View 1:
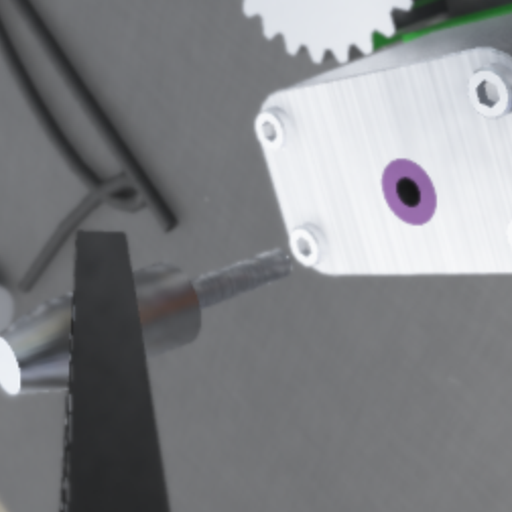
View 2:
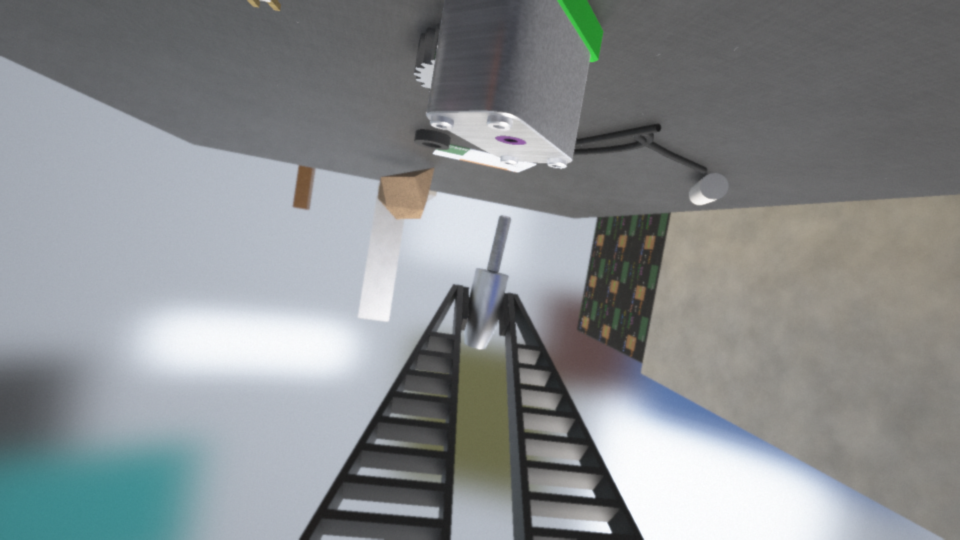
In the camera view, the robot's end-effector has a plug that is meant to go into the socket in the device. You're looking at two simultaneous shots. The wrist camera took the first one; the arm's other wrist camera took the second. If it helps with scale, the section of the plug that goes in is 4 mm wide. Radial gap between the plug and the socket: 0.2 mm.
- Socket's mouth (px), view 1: (408, 192)
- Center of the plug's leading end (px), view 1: (283, 262)
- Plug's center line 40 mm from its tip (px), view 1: (20, 359)
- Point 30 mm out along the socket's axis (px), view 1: (246, 267)
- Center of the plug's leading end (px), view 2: (505, 215)
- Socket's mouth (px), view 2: (510, 140)
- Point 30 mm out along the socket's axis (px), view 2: (494, 237)
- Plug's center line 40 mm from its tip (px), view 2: (476, 339)
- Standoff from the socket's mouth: 22.9 mm
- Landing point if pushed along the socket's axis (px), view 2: (518, 142)
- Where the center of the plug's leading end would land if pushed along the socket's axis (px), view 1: (403, 205)

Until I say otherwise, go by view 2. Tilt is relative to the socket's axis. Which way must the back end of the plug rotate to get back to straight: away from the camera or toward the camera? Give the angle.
Toward the camera, 2°

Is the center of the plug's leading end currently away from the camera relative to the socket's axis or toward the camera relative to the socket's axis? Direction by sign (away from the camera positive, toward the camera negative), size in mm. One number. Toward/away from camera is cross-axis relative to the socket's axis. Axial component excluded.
0.5

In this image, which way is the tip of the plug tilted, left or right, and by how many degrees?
Right, 4 degrees
